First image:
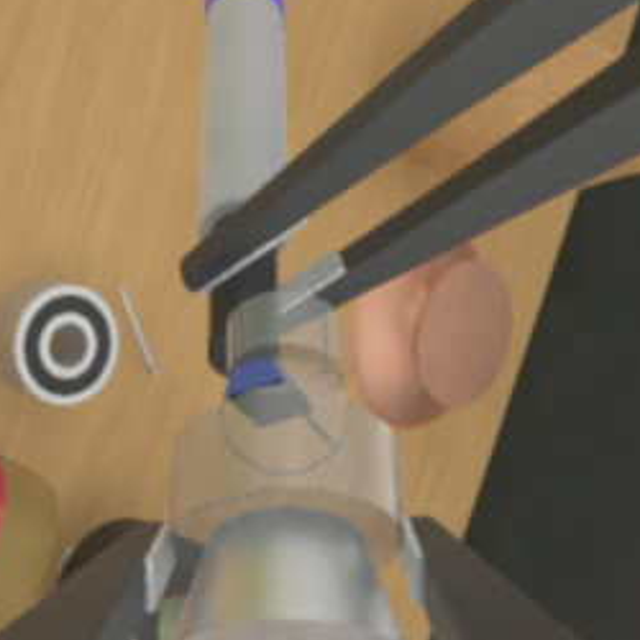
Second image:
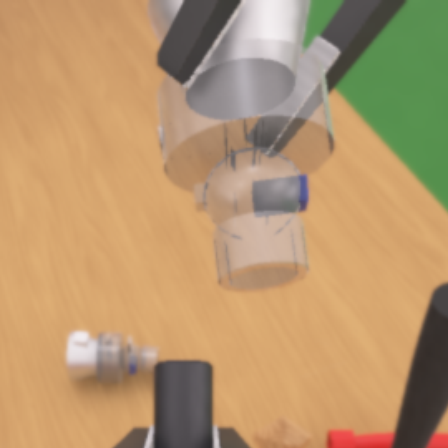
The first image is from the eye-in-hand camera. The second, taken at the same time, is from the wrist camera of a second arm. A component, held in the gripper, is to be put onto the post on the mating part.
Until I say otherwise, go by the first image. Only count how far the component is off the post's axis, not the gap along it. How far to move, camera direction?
21 mm away from the camera.
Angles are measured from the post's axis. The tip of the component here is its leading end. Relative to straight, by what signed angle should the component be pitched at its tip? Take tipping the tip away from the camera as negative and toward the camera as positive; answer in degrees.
-8°
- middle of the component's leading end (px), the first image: [284, 325]
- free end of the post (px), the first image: [243, 360]
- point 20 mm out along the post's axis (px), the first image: [243, 453]
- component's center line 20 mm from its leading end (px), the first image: [285, 442]
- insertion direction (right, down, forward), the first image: [-0.03, -0.81, 0.59]
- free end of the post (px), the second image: [183, 362]
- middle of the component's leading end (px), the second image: [263, 278]
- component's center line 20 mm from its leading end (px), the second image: [250, 172]
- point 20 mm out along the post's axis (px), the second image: [183, 263]
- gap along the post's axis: 13 mm
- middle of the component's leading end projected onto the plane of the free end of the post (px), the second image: [263, 352]
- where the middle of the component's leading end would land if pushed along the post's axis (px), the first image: [283, 262]
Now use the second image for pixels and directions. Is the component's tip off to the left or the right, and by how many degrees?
The right, 7°
